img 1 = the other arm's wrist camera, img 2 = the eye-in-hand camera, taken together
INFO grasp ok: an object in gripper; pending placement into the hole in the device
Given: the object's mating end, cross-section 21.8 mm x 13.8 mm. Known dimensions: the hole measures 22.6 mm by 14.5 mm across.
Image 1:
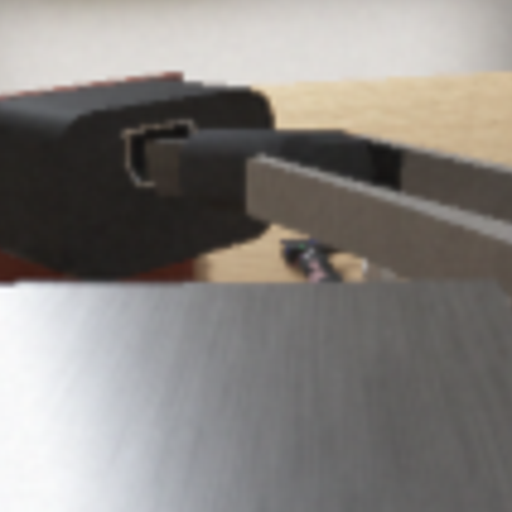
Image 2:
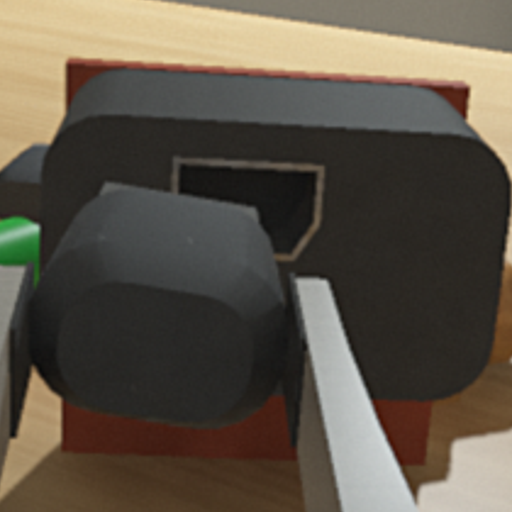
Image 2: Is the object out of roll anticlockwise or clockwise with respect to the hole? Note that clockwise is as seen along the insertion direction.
Clockwise
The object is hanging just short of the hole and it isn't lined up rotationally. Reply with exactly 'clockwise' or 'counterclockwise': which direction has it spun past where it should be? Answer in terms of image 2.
clockwise
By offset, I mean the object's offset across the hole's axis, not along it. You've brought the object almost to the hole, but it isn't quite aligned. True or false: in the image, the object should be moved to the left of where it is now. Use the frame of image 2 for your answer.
False
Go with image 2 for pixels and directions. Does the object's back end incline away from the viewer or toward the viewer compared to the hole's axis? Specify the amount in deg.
5° toward
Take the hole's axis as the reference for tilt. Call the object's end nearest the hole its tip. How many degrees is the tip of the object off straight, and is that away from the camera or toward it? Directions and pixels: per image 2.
5°, away from the camera
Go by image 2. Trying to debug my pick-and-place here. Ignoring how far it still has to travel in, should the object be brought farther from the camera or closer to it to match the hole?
Farther
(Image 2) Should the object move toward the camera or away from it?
away
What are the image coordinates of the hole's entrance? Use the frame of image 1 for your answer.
[161, 153]
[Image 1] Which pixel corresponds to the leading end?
[180, 166]
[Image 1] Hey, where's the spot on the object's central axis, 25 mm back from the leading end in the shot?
[244, 169]
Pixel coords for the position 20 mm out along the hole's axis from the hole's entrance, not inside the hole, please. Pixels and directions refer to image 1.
[208, 162]
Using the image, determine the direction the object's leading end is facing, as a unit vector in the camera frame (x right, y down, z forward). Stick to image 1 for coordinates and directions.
[-0.66, -0.16, 0.74]
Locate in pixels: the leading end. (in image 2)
[173, 241]
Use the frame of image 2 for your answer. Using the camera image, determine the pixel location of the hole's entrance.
[246, 210]
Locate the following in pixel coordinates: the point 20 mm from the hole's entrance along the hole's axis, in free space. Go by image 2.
[250, 247]
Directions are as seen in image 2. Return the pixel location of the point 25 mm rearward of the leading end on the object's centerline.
[167, 280]
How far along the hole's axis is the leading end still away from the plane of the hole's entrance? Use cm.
2.3 cm
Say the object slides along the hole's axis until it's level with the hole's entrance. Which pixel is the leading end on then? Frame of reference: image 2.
[176, 200]
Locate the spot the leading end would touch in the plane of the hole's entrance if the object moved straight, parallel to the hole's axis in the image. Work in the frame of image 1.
[128, 156]
